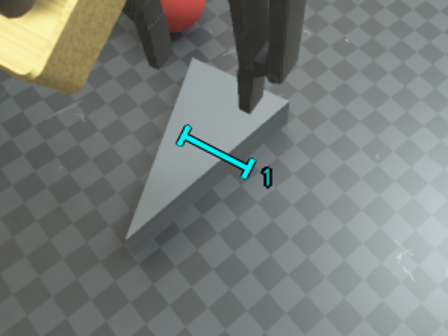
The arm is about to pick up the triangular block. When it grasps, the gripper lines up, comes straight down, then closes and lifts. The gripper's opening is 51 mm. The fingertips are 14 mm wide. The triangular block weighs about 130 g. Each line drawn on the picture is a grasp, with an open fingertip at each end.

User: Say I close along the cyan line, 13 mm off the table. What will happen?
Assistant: A finger hits the triangular block on the way in.
